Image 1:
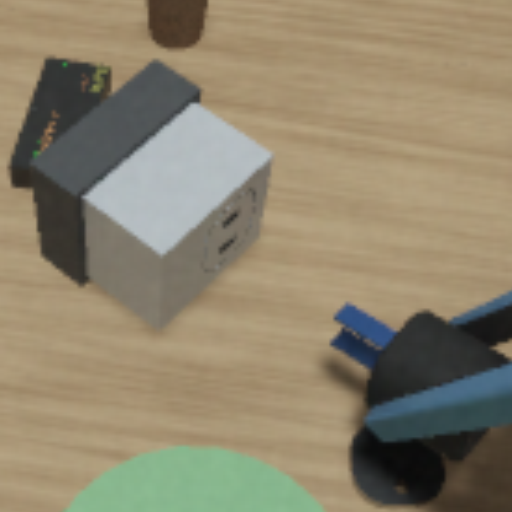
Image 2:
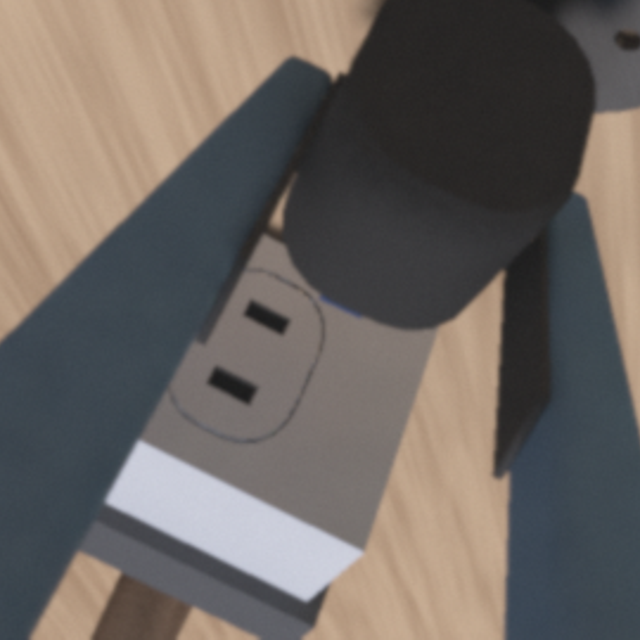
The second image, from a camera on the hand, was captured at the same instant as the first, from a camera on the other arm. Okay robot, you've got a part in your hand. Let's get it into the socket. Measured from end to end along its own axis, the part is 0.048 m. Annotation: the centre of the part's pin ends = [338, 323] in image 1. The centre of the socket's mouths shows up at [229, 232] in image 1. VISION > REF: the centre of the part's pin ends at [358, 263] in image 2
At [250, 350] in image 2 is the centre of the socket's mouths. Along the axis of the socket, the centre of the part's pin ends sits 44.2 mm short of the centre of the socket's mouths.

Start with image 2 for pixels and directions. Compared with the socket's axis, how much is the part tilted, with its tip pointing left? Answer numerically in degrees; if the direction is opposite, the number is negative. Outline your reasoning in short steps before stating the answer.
Tip at [358, 263]
30 mm back along its center line: [427, 162]
If it were straight, that would be at [439, 148]
The difference has a component of 11.0 px left
At about 7.91 px/mm, that's 11.0 / 7.91 = 1.4 mm
Its rear end leans asin(1.4 / 30) = 3° that way, so its tip points right
So: -3

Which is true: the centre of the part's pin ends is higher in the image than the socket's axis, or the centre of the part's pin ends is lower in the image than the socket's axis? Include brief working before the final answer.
Tip at [358, 263], socket at [250, 350]
Gap along the axis ≈ 44.2 mm
Pushed straight in, it lands at [271, 385]
Its miss has a component of 30.9 px down in the image
Scale that way ≈ 6.08 px/mm
Offset = 30.9 / 6.08 = 5.1 mm
So: Lower

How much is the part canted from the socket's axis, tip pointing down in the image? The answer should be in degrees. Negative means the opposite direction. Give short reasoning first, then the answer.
Tip at [358, 263]
30 mm back along its center line: [427, 162]
If it were straight, that would be at [439, 148]
The difference has a component of 16.4 px down in the image
At about 6.95 px/mm, that's 16.4 / 6.95 = 2.4 mm
Its rear end leans asin(2.4 / 30) = 5° that way, so its tip points up in the image
So: -5
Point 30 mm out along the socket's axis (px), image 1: [309, 288]
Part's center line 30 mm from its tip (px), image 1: [430, 380]
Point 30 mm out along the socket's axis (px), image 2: [302, 269]
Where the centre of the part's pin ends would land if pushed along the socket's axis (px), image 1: [217, 236]

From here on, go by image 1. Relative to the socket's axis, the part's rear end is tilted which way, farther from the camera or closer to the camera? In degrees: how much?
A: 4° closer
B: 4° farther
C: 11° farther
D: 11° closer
A

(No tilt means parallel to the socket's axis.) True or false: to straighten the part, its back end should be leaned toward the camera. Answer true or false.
false
